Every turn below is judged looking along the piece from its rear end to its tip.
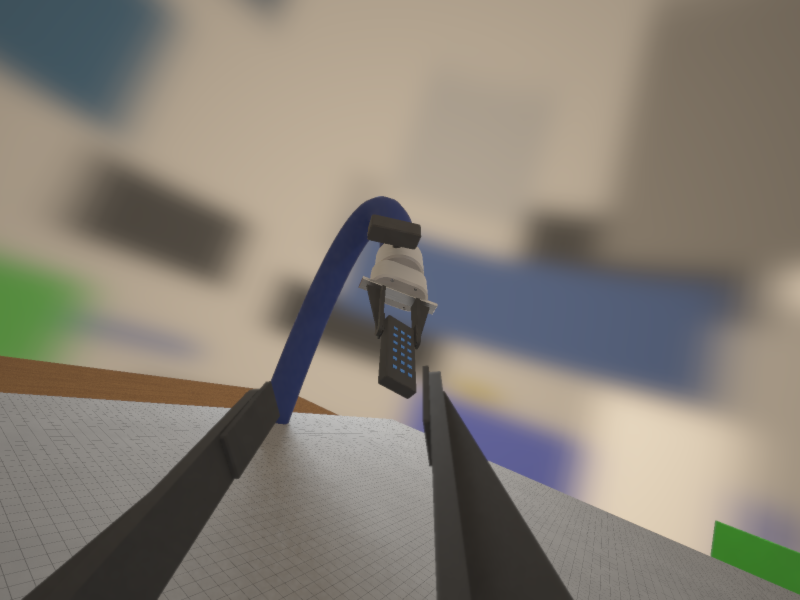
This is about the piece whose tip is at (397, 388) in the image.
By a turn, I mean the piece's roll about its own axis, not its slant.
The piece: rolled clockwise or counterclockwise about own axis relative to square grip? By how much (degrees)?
counterclockwise, 14 degrees
